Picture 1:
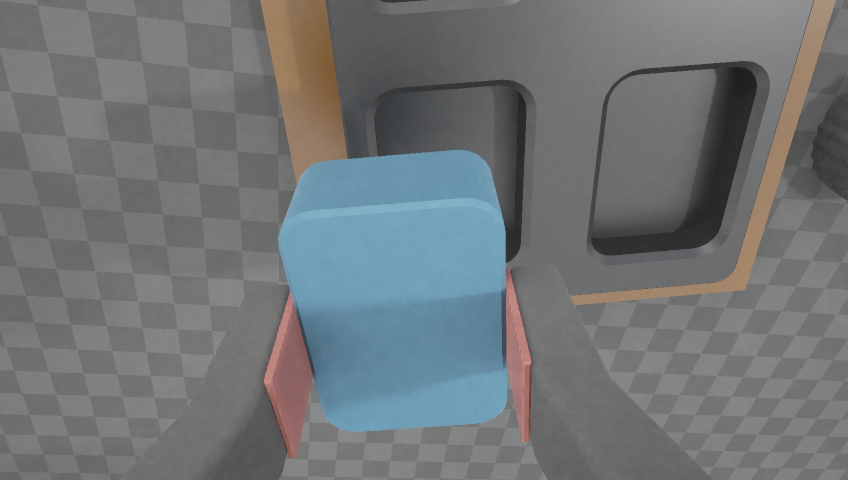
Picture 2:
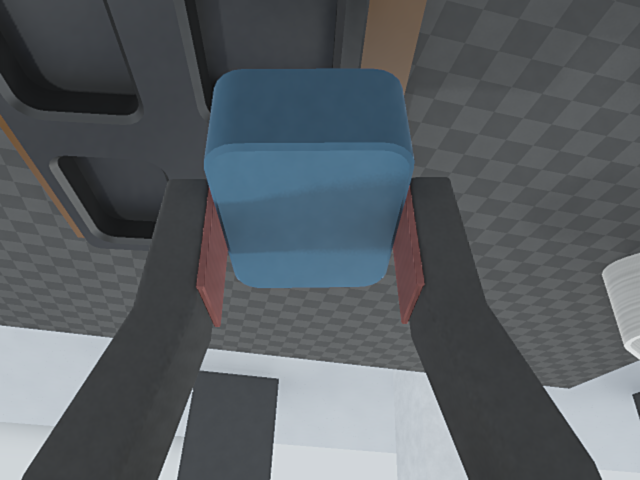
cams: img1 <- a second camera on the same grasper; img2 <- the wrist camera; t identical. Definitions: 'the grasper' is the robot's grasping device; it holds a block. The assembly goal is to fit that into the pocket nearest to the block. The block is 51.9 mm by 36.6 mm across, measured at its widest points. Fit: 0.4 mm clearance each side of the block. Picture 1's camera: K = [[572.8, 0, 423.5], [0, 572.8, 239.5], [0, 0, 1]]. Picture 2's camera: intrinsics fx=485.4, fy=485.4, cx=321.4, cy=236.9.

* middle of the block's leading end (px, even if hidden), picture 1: (405, 268)
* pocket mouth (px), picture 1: (453, 191)
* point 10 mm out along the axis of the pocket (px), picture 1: (458, 210)
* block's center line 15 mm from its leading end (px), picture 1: (404, 315)
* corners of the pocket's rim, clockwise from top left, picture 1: (371, 98), (529, 85), (521, 267), (390, 279)
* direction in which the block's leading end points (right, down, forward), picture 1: [-0.01, -0.54, 0.84]
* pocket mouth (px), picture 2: (263, 56)
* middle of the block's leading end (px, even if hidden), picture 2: (309, 159)
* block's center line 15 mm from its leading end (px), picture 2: (310, 213)
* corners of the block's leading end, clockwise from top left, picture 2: (214, 69), (401, 69), (373, 220), (246, 221)
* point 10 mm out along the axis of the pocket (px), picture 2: (259, 81)
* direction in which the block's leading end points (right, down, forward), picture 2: [-0.02, -0.85, 0.53]
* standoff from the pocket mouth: 34.0 mm
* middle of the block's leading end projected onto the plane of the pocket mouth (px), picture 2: (316, 63)
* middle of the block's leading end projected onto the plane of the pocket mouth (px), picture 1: (399, 191)
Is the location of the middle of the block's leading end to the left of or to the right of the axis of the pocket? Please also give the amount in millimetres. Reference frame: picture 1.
13.9 mm left
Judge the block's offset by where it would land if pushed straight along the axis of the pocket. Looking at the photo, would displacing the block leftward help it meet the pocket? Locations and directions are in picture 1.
No
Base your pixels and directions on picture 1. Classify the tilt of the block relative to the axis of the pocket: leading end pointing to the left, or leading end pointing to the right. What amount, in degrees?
3 degrees right
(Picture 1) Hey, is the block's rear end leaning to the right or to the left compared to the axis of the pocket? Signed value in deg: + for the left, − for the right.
+3
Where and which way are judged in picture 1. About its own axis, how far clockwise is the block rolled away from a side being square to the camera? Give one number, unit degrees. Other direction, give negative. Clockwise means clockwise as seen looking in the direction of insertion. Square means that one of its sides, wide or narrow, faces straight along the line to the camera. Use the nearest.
-7
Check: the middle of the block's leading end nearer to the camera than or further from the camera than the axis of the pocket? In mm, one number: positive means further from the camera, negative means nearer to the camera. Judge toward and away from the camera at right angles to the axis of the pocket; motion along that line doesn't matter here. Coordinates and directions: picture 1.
-2.5
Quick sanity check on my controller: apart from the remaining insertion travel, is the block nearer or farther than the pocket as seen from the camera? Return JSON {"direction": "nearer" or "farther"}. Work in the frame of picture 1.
{"direction": "nearer"}
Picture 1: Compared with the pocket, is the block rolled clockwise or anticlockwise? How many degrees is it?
2 degrees anticlockwise
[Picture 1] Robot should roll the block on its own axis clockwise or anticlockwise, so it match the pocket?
clockwise
